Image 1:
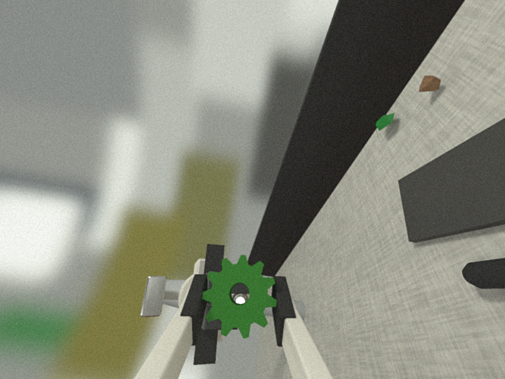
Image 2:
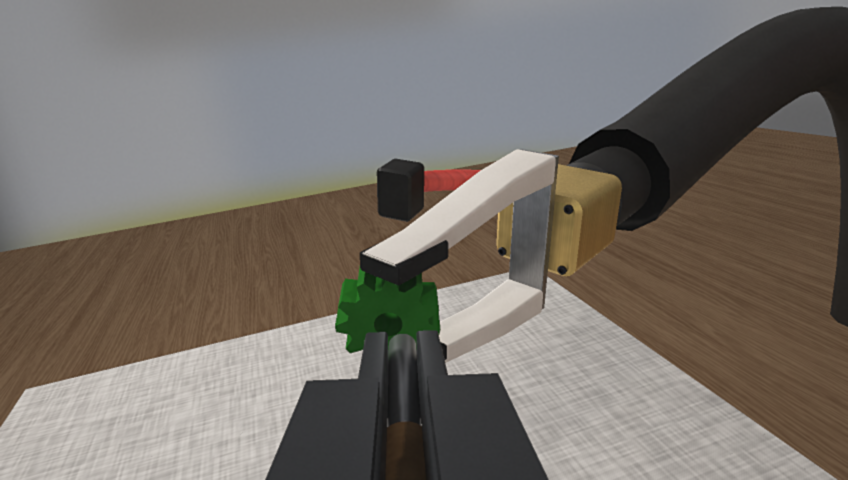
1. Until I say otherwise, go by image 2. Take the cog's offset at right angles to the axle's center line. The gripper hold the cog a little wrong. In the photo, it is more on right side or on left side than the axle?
Left side

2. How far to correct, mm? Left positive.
-5 mm

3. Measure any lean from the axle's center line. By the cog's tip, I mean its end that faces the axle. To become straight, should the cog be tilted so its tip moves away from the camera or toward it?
It should be tilted so its tip moves toward the camera.

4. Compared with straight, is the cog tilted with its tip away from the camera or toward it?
It's tilted with its tip away from the camera.

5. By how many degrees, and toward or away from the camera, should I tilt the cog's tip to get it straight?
2.7 degrees, toward the camera.
